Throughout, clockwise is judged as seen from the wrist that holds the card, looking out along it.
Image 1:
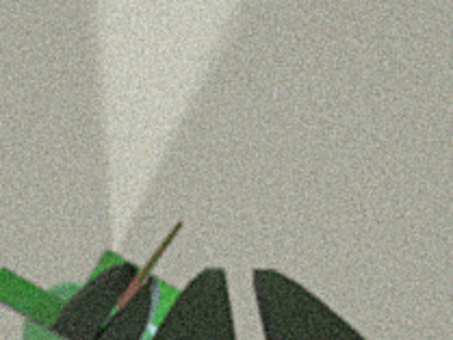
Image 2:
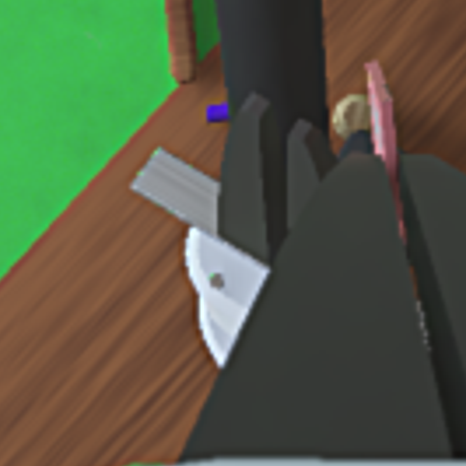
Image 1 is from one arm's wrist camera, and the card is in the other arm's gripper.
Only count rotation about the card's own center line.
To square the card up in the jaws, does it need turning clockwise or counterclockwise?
clockwise
